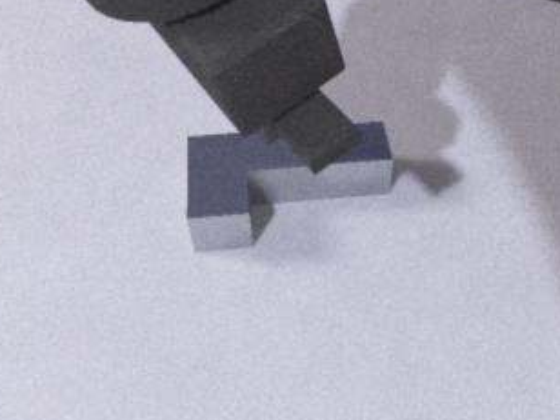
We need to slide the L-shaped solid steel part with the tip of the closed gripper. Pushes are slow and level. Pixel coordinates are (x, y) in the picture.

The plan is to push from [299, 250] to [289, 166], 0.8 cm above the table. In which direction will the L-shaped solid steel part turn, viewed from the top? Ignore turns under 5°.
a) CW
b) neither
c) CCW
c
